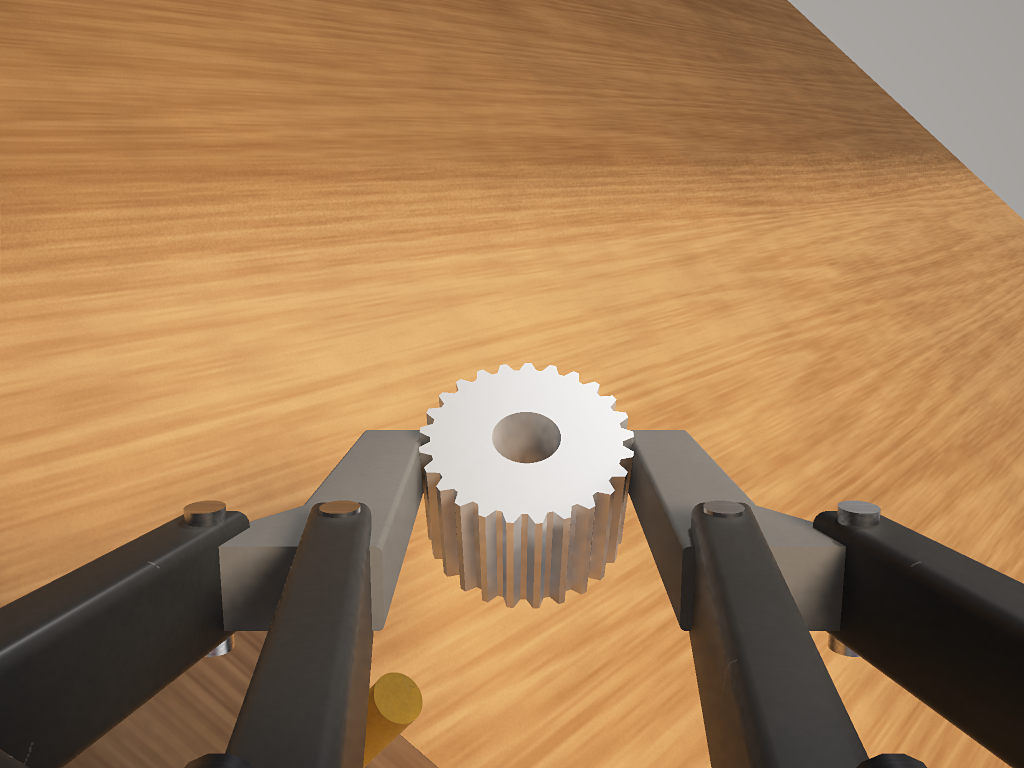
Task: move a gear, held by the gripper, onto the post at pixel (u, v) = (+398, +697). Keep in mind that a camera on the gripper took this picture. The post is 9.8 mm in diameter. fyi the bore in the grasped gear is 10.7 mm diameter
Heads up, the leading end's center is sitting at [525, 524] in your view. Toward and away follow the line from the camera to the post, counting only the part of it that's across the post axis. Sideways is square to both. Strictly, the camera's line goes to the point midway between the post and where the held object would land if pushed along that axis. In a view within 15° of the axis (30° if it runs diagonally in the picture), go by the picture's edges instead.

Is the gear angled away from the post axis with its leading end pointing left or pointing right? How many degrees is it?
right, 24°

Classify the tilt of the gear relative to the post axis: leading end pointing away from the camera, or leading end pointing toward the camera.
away

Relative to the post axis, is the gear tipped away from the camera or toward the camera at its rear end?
toward

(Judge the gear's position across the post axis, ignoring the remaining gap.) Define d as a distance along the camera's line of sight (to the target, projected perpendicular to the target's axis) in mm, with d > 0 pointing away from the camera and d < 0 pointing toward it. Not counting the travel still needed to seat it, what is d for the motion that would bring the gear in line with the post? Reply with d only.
-14.0

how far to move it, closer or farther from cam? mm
closer, 14.0 mm
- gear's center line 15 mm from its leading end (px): [525, 466]
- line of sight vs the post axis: 36°

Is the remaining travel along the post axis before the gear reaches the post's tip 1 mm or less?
no
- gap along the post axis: 38.9 mm
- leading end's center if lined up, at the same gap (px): [506, 589]
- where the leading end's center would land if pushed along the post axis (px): [421, 633]
